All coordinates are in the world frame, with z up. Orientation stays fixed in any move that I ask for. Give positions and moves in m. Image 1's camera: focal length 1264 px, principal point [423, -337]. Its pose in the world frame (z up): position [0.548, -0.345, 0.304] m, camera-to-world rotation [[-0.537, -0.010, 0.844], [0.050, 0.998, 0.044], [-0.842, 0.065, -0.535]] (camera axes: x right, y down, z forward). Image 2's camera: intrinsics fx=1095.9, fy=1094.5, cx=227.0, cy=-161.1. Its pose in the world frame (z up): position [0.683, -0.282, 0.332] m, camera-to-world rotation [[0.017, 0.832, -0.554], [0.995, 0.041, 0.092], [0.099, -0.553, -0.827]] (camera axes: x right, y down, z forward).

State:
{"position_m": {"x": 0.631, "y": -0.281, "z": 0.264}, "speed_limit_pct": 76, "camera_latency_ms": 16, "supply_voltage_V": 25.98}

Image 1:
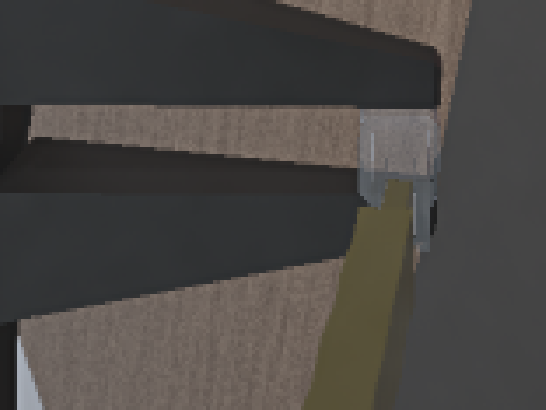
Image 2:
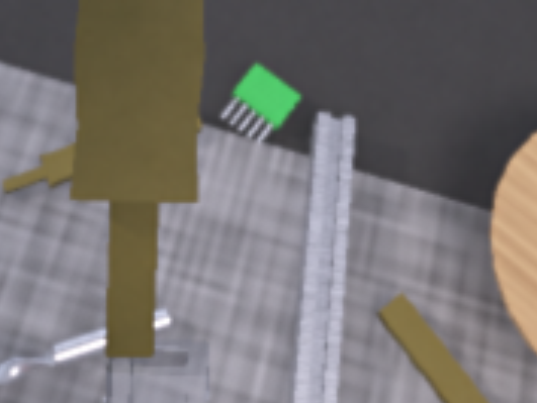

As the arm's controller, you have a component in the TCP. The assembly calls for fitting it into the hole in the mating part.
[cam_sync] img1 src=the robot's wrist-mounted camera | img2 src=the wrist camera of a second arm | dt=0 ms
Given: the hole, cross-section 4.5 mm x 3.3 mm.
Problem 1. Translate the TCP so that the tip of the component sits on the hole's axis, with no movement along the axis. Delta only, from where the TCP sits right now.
{"x": 0.000, "y": 0.002, "z": 0.000}
